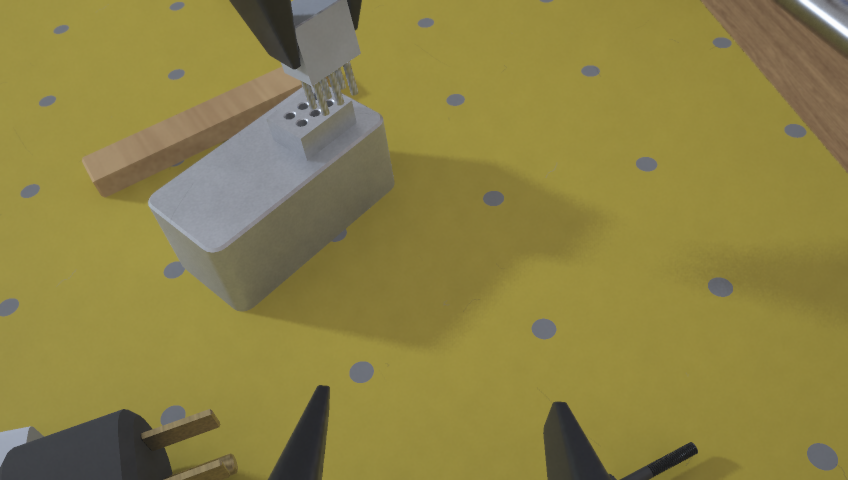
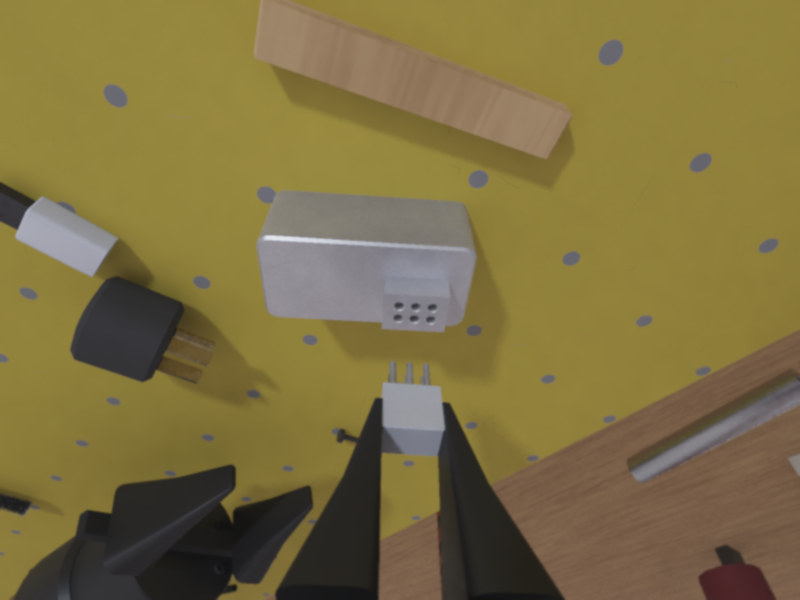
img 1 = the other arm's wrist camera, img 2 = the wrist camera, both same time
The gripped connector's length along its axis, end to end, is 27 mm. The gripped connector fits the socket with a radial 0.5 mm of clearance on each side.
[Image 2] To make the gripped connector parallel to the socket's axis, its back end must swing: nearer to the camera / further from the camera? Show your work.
If it were straight, the gripped connector would be seen about 50° from end-on
It's seen about 44° from end-on
Its back end leans 50 - 44 = 6° nearer to the camera, so its tip points further from the camera
Final answer: further
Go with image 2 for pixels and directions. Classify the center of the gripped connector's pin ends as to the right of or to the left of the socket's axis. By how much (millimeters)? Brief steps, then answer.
Tip at (408, 370), socket at (415, 313)
Gap along the axis ≈ 10.7 mm
Pushed straight in, it lands at (408, 345)
Its miss has a component of 7.7 px to the left
Scale that way ≈ 3.16 px/mm
Offset = 7.7 / 3.16 = 2.4 mm
Final answer: left, 2.4 mm
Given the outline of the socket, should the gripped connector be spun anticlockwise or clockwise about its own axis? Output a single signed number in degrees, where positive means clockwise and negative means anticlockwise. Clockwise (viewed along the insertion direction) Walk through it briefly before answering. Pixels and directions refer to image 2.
Across its tip, its midline runs from (389, 369) to (426, 372)
Matched to the socket, that would run from (389, 369) to (427, 371)
So it's rolled about 2° clockwise
Final answer: -2
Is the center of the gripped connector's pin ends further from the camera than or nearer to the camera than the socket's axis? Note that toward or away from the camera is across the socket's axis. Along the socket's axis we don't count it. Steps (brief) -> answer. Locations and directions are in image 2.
Image 2: tip at (408, 370), socket at (415, 313)
Image 1: tip at (334, 100), socket at (309, 109)
Let g be the gap along the axis, d the offset away from image 2's camera, and s the offset to the right in image 2
s ≈ -2.4 mm
In image 2 it looks 17.6 mm out along the axis: 0.69 g + 0.73 d + 0.01 s = 17.6
In image 1 it looks 0.6 mm out along the axis: 0.79 g - 0.48 d + 0.39 s = 0.6
Solving: g = 10.6 mm, d = 14.2 mm
Final answer: further
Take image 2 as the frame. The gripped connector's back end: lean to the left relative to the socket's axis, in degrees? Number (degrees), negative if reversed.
-1
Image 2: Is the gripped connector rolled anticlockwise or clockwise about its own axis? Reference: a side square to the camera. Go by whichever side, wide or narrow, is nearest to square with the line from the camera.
clockwise
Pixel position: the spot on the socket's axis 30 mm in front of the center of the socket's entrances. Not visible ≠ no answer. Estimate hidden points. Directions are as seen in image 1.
(283, 16)
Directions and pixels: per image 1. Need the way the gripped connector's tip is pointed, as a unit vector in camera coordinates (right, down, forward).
[0.17, 0.69, 0.70]
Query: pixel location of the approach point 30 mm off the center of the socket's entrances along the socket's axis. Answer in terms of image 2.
(417, 392)
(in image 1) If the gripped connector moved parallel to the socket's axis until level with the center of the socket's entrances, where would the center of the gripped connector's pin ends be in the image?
(341, 131)
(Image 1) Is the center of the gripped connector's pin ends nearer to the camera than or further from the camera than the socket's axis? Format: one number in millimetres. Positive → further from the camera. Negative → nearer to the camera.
-12.4
